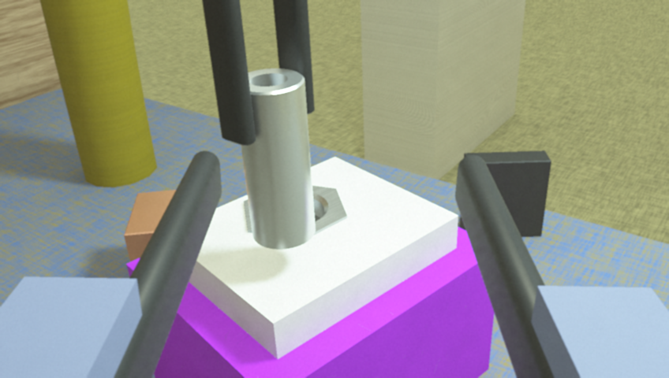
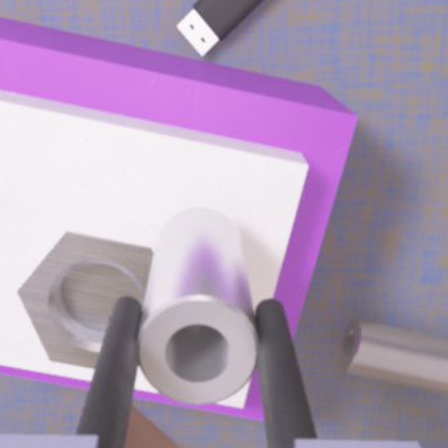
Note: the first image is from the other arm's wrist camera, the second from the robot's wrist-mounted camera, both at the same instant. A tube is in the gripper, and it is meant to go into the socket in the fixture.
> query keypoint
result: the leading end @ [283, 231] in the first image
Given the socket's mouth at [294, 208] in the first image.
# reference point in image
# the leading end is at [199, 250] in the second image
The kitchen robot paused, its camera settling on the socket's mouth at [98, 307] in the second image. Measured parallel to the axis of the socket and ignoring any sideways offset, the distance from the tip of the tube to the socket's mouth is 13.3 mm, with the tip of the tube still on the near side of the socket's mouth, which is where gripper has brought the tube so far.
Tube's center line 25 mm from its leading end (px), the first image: [278, 176]
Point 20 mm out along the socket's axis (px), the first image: [290, 169]
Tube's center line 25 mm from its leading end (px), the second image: [198, 283]
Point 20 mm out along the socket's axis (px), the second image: [89, 334]
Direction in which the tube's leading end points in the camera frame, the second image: [0.01, -0.44, 0.90]
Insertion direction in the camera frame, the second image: [0.01, -0.44, 0.90]
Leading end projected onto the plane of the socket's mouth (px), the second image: [199, 236]
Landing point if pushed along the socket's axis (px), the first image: [286, 258]
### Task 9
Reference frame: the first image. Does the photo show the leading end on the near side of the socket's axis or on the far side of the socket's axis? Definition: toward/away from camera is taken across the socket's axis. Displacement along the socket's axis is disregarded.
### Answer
Near side
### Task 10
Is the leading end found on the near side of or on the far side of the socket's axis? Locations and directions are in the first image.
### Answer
Near side
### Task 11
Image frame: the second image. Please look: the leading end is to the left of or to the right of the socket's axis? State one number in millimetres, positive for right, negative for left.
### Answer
26
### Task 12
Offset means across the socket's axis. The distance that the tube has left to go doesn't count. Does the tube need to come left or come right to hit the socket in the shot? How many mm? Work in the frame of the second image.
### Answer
Left, 26 mm
